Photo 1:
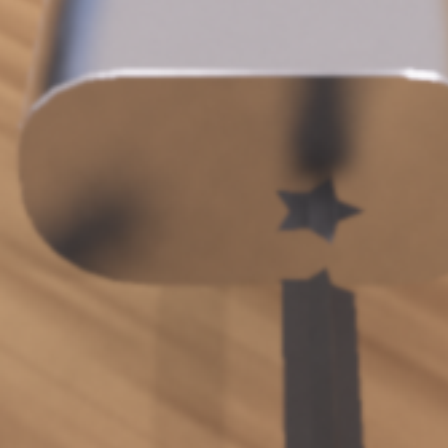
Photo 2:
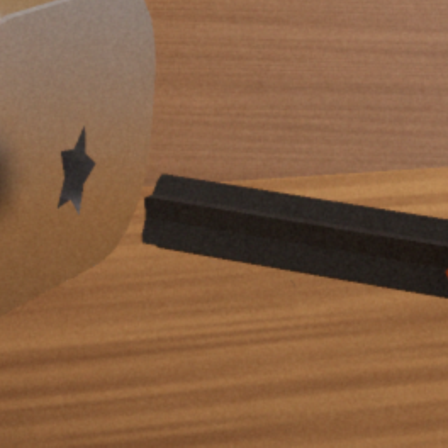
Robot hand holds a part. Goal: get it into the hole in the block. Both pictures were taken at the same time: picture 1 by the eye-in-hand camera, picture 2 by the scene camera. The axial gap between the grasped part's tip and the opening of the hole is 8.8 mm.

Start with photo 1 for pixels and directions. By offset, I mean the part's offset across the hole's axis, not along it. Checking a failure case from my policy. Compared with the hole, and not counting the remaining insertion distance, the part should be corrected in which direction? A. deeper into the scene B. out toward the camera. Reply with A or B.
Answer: B
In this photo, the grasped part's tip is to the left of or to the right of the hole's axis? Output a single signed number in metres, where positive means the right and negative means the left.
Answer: 0.0000
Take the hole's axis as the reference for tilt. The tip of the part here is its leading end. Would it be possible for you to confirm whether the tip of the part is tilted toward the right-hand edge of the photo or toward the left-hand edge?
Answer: It is tilted toward the left-hand edge.
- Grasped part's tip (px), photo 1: (314, 290)
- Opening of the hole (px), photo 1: (316, 211)
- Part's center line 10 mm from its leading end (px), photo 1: (317, 365)
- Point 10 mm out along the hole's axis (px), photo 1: (314, 281)
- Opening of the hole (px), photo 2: (75, 172)
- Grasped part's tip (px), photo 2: (151, 212)
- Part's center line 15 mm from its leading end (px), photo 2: (293, 236)
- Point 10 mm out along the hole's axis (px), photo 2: (164, 188)
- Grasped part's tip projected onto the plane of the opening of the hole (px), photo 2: (73, 198)
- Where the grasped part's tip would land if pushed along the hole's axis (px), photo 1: (315, 229)
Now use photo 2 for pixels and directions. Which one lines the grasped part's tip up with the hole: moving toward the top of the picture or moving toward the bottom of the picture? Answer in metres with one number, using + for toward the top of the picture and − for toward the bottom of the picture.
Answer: 0.0027
